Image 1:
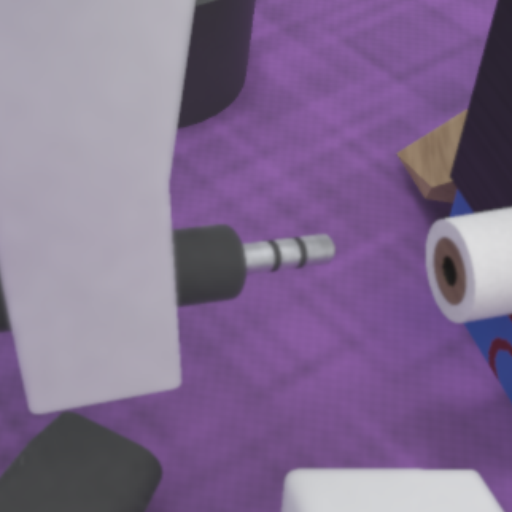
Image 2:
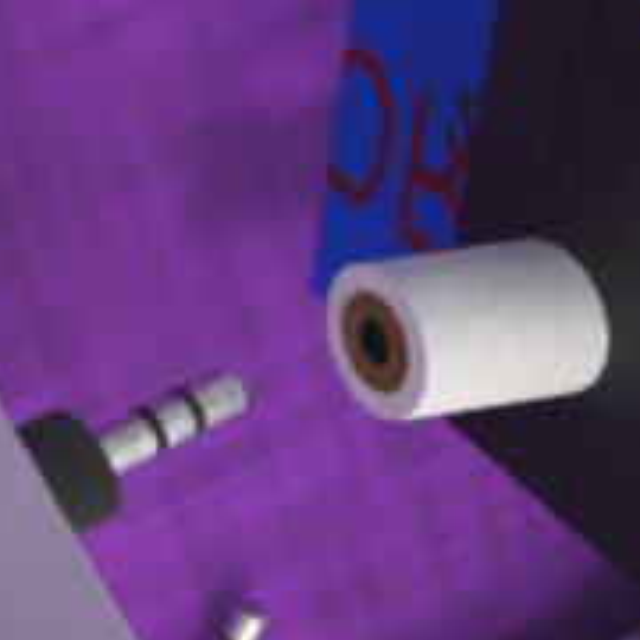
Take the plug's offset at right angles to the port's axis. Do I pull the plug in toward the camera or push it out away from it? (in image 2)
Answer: Push it out away from the camera, 5 mm.
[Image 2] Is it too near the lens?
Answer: Yes
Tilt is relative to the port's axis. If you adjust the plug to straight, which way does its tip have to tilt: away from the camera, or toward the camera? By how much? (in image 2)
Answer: Toward the camera, 4.3 degrees
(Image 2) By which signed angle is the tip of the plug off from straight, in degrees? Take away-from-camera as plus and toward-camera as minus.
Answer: +4.3°
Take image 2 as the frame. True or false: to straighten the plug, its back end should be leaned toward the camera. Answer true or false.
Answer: false
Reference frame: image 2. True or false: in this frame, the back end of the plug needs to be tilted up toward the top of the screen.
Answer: True
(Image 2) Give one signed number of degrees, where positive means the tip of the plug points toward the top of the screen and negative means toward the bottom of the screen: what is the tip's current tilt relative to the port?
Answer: 15.4
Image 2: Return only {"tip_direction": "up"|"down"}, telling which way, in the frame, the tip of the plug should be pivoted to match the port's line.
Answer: {"tip_direction": "down"}
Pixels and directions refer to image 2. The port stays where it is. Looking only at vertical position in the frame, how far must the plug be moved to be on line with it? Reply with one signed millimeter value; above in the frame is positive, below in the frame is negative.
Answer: +2 mm
